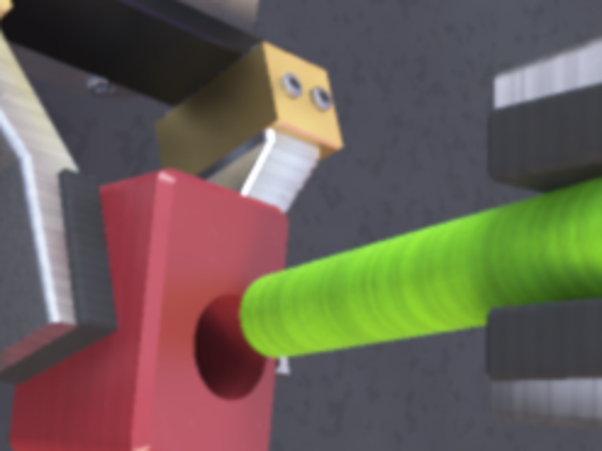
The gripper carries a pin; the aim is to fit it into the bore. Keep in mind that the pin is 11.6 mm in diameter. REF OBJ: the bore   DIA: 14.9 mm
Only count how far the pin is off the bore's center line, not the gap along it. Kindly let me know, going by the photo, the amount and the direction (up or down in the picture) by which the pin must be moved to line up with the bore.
Down, 3.7 mm
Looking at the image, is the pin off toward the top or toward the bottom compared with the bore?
It's off toward the top of the image.
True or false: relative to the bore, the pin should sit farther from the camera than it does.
False
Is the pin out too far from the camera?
Yes
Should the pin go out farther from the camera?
No
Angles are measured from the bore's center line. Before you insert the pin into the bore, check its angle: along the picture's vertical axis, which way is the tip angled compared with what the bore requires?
Down
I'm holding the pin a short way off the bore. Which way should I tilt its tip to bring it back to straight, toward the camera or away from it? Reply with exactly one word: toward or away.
toward
